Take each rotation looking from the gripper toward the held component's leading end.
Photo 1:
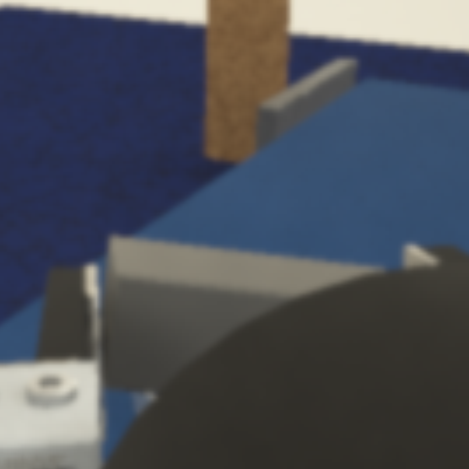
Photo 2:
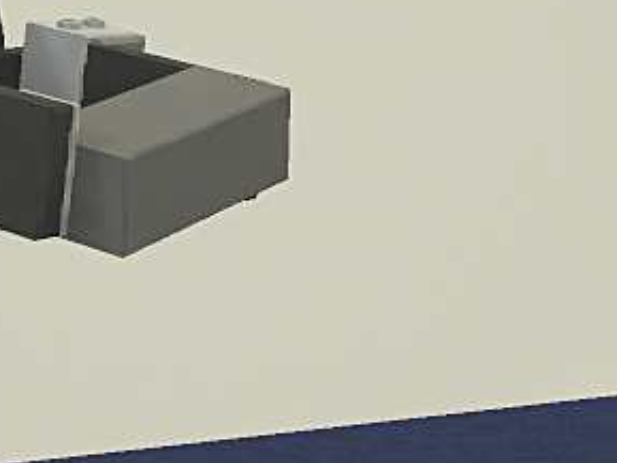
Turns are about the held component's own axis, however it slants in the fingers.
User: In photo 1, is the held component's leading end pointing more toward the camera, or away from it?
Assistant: Away

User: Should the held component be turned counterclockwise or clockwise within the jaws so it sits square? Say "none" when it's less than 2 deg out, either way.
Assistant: Counterclockwise

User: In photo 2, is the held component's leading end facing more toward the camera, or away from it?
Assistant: Toward
